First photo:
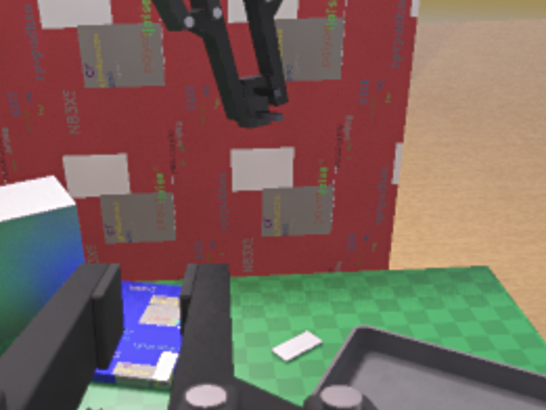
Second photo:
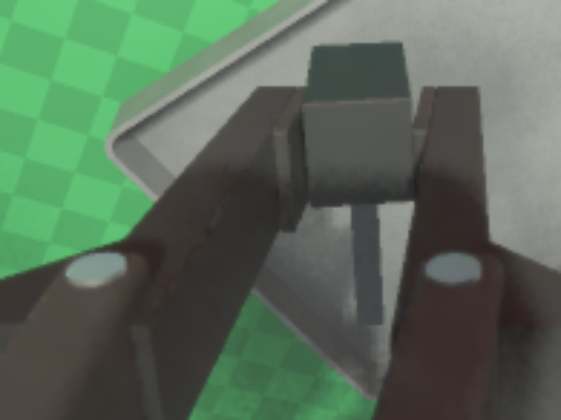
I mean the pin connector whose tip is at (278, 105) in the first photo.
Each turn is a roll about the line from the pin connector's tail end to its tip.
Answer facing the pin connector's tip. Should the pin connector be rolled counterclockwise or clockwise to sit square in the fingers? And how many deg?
counterclockwise, 9°
